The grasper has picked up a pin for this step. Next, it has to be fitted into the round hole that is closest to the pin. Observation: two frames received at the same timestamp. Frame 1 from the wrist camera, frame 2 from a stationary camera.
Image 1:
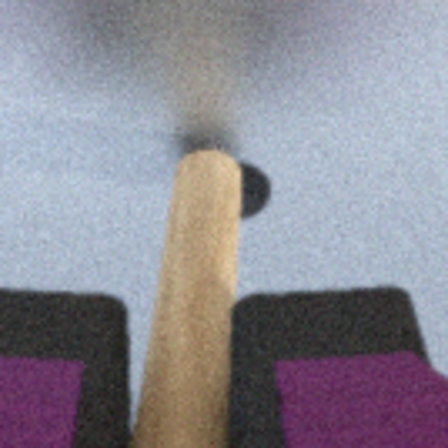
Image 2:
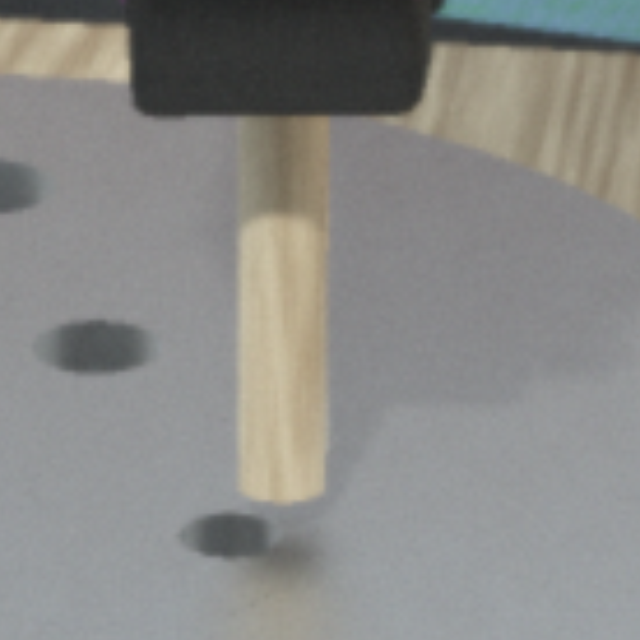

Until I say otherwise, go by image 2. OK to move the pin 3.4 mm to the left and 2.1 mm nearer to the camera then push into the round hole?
Not yet. Swing the pin's tail end 4° nearer to the camera, pivoting on its tip. Then make that move, and guide it straight in.
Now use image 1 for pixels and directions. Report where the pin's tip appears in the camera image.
(208, 177)
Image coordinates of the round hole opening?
(234, 191)
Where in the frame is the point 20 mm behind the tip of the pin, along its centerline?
(194, 310)
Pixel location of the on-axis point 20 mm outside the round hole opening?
(245, 321)
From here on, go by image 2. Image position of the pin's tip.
(281, 485)
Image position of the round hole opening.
(229, 535)
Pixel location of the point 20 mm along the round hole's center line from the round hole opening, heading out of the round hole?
(229, 249)
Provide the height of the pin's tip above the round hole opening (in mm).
2.6
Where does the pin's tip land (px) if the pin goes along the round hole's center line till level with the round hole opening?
(281, 521)
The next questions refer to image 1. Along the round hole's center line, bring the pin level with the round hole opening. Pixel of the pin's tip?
(207, 163)
